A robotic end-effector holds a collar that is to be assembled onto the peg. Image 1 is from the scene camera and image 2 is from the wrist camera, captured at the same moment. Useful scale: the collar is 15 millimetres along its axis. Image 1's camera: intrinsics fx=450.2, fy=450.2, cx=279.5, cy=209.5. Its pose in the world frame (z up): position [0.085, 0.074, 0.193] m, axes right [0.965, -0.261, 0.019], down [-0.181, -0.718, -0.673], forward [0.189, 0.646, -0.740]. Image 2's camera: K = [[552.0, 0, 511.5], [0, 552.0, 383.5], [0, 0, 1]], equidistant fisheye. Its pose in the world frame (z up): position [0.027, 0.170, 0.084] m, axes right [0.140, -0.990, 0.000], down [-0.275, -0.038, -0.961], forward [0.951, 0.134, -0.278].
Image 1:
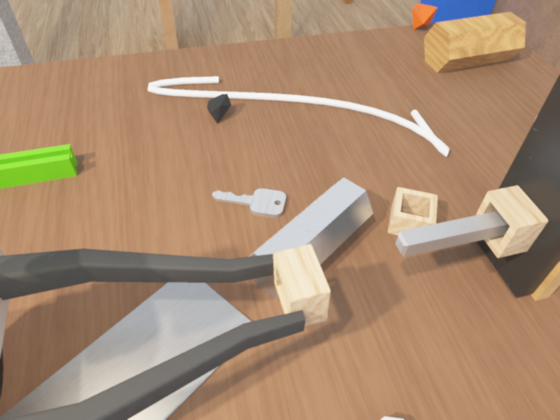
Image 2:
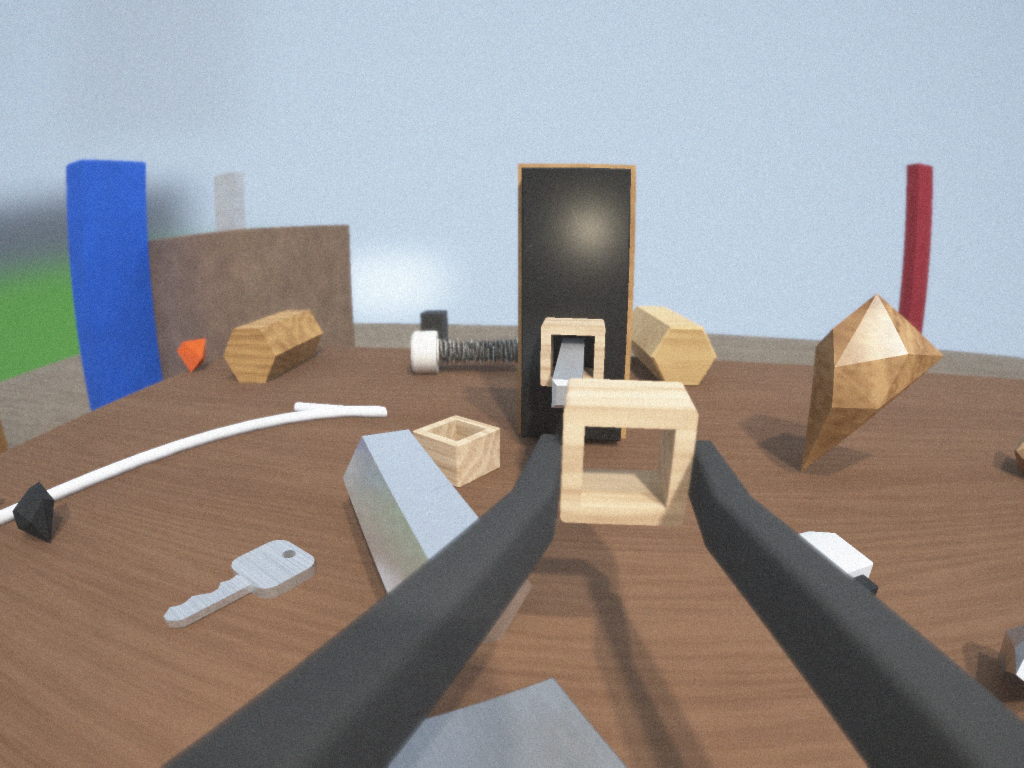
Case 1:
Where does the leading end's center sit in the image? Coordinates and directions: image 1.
[319, 282]
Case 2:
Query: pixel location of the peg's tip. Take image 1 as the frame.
[399, 244]
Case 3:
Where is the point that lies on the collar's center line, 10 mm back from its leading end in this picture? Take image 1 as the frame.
[294, 288]
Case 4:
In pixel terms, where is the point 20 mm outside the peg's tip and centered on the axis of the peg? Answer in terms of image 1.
[356, 254]
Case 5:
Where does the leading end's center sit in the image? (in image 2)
[622, 434]
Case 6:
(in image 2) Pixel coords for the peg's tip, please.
[566, 395]
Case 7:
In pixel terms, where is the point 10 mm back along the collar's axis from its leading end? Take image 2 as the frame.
[625, 456]
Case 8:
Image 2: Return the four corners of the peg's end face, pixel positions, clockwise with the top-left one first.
[556, 385], [577, 386], [576, 405], [556, 404]
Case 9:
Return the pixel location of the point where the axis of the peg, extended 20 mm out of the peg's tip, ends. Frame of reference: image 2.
[562, 420]
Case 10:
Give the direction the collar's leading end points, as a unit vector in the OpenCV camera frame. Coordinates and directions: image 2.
[0.13, -0.31, 0.94]
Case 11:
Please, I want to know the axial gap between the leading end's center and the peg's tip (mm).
41.2 mm
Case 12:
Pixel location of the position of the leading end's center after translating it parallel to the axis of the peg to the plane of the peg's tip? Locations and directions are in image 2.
[614, 378]
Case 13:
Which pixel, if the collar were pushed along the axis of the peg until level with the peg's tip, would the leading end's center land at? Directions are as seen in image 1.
[415, 260]
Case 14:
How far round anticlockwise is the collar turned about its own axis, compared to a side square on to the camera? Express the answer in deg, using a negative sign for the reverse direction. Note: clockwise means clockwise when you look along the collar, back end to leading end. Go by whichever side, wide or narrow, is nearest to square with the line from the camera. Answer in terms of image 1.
31
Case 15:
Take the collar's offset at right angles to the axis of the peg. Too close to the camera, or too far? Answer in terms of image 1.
Too close.
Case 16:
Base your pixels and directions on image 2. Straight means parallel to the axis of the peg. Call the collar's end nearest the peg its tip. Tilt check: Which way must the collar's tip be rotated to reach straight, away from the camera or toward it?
The tip must be rotated 2° away from the camera.
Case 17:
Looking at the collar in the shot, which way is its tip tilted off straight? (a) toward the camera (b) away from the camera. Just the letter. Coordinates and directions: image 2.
a
